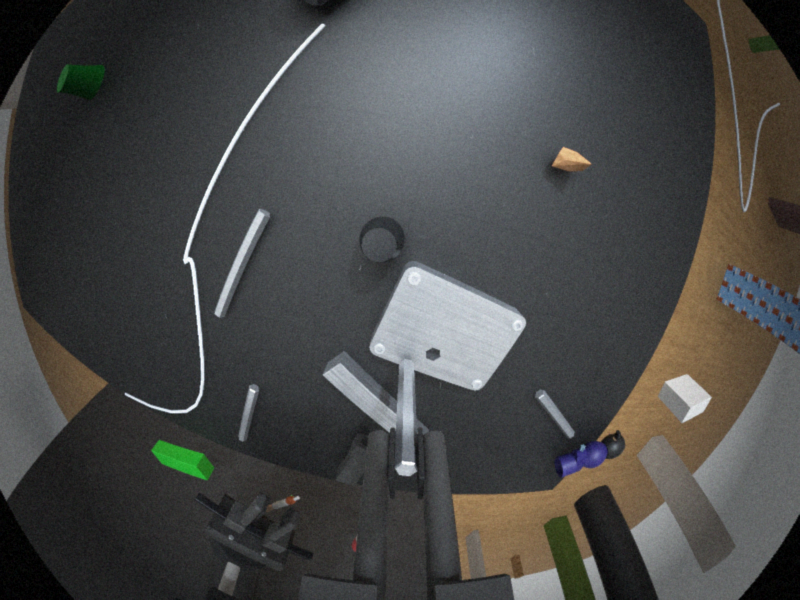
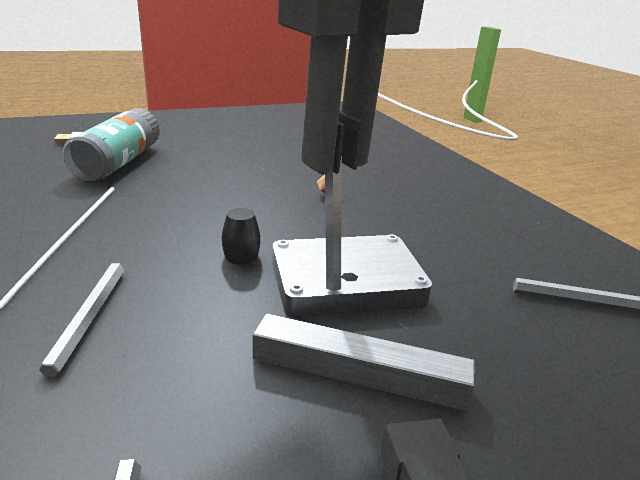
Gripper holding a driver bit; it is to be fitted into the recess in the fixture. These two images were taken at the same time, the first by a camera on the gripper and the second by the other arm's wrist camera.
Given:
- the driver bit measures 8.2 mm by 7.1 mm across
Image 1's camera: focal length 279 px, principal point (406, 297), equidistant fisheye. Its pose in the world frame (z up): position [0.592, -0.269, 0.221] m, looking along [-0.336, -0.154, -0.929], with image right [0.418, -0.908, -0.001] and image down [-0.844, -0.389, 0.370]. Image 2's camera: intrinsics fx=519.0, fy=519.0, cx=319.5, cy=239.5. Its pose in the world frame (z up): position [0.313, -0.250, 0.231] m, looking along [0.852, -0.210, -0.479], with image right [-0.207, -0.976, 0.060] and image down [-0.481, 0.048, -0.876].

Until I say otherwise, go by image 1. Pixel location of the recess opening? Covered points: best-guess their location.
(433, 354)
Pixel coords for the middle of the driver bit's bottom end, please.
(406, 364)
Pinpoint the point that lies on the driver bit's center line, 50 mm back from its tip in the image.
(406, 422)
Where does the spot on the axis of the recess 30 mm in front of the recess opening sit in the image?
(438, 389)
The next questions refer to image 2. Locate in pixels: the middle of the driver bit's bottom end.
(333, 287)
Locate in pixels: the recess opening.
(349, 277)
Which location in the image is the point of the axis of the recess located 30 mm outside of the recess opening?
(355, 223)
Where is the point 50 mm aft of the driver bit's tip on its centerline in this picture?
(333, 186)
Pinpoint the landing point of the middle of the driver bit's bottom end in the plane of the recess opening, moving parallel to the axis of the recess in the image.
(333, 291)
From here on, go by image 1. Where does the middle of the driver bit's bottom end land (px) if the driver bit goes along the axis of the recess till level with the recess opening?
(406, 362)
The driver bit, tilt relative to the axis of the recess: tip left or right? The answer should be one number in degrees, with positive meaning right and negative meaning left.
0
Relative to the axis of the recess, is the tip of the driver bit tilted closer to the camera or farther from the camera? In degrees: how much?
Farther, 7°
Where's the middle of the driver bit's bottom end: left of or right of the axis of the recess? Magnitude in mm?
Left, 15.0 mm
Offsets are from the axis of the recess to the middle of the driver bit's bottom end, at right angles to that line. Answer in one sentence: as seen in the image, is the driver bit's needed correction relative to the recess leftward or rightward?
Its needed correction is rightward.
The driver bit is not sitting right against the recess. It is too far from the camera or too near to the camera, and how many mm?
Too far from the camera, by 4.3 mm.
